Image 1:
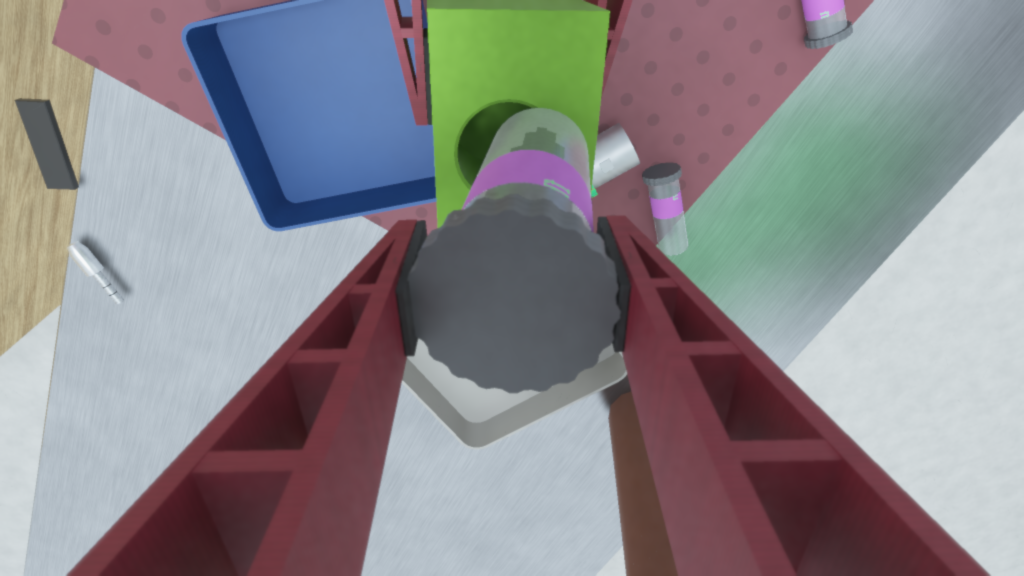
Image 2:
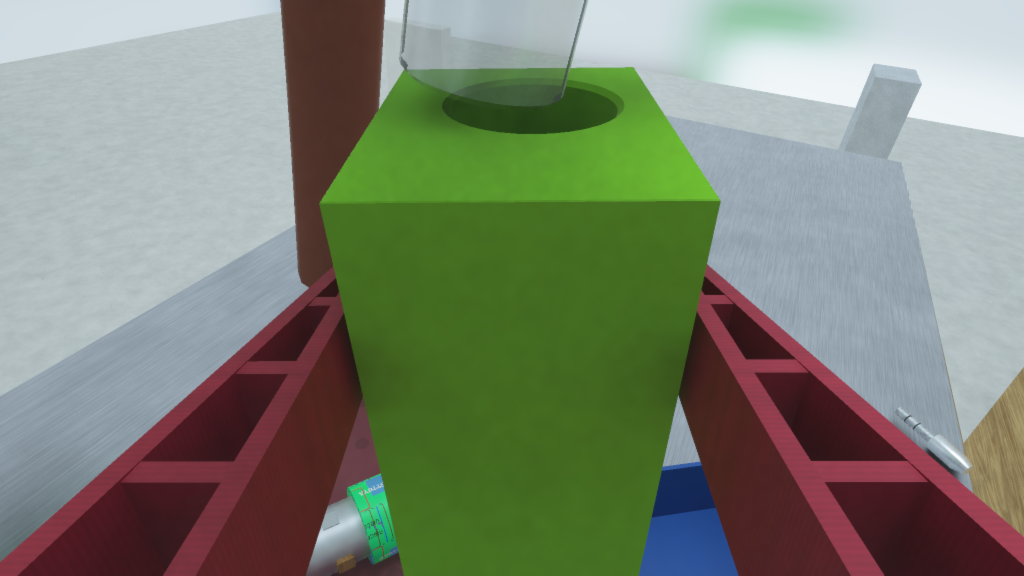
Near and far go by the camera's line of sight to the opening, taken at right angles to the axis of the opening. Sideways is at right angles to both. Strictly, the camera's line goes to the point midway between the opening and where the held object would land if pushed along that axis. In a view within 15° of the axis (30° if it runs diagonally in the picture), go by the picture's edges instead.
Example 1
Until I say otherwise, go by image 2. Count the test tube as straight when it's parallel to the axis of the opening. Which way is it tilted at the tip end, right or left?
left

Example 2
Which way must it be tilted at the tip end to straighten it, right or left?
right

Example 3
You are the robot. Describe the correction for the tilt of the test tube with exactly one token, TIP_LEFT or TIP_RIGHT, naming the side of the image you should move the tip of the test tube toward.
TIP_RIGHT

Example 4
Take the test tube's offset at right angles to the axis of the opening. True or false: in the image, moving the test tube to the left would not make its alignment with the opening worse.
False

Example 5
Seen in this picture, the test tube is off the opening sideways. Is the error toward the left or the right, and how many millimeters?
Toward the left, 7.0 mm

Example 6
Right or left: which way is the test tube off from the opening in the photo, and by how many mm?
Left, 7.0 mm
